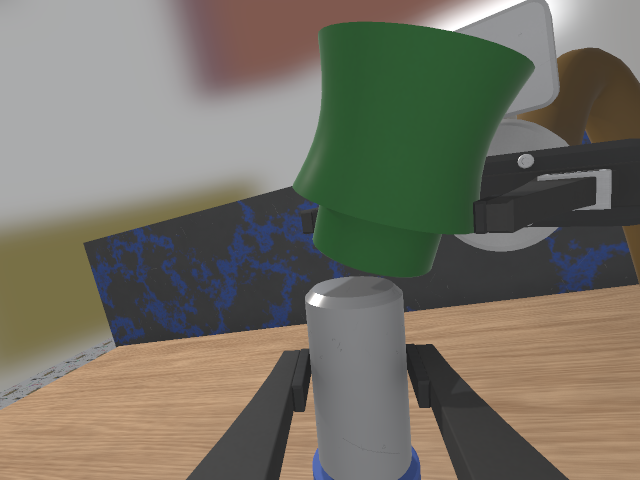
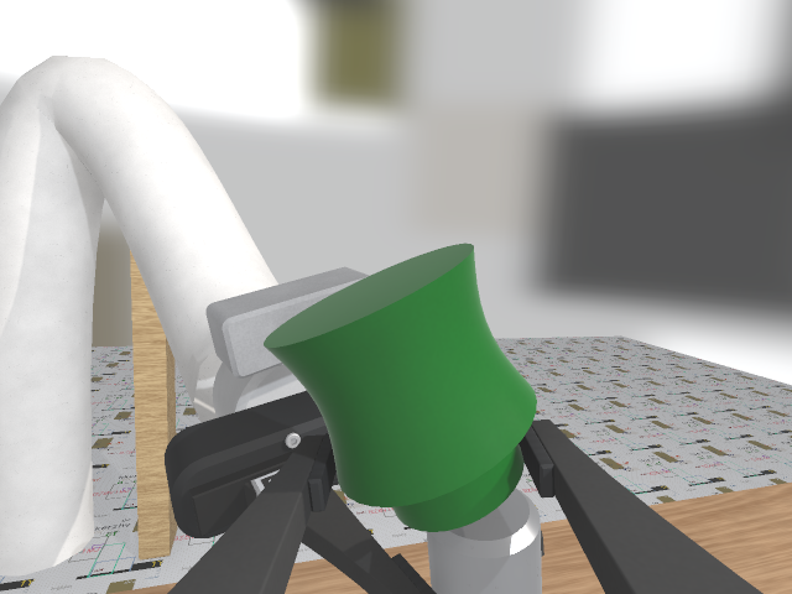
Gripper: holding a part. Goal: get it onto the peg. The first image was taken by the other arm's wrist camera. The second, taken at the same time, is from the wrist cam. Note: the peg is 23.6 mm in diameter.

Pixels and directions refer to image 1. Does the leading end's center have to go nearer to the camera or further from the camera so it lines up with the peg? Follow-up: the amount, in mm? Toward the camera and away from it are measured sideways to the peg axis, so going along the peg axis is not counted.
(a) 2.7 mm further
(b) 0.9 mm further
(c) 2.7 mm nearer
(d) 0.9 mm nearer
b
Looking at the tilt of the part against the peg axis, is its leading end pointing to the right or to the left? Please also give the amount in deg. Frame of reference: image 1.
17° left
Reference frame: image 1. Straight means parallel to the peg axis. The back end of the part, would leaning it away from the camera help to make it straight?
Yes
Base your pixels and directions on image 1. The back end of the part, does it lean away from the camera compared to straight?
No
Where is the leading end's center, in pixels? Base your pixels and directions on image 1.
(371, 251)
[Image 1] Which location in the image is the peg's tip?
(352, 285)
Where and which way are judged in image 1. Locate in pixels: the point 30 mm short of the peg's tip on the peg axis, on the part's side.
(343, 160)
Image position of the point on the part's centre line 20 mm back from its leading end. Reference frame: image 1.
(392, 166)
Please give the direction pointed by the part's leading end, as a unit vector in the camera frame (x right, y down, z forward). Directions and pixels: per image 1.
[-0.19, 0.93, 0.31]
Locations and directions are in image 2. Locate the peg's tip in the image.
(480, 505)
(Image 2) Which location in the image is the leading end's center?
(456, 477)
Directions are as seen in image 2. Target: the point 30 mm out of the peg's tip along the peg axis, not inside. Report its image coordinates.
(473, 370)
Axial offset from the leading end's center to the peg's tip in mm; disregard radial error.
8.3 mm
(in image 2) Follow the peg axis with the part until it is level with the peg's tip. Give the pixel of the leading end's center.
(459, 512)
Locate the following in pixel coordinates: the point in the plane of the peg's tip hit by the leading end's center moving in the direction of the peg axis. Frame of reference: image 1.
(373, 285)
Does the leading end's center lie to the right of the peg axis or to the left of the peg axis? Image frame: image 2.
left
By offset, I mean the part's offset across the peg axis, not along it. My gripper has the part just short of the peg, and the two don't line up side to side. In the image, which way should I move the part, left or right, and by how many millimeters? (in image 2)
Right, 4.5 mm
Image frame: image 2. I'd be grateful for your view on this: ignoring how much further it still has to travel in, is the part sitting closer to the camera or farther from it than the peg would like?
closer
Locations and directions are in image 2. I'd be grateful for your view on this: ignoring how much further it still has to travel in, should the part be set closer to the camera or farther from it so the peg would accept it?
farther
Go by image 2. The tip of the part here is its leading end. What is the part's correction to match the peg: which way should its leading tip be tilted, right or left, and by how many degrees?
Left, 19 degrees
